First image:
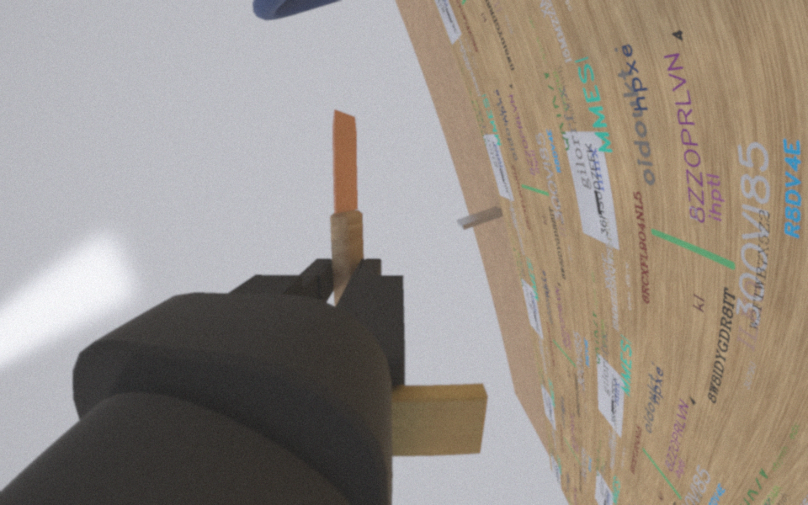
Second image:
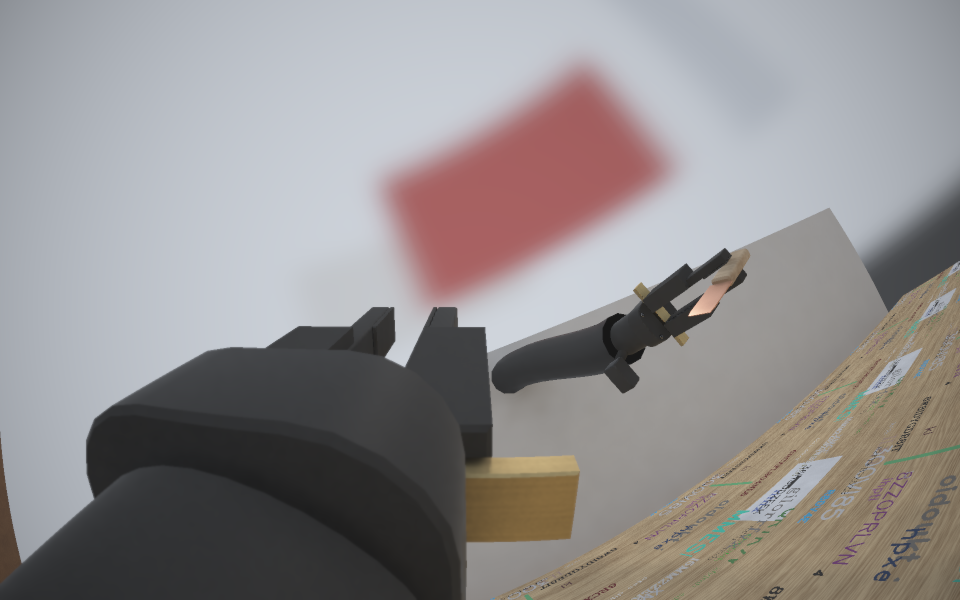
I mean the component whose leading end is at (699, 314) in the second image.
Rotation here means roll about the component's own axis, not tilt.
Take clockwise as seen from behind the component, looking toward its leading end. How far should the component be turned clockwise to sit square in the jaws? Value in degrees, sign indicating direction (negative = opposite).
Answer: 17
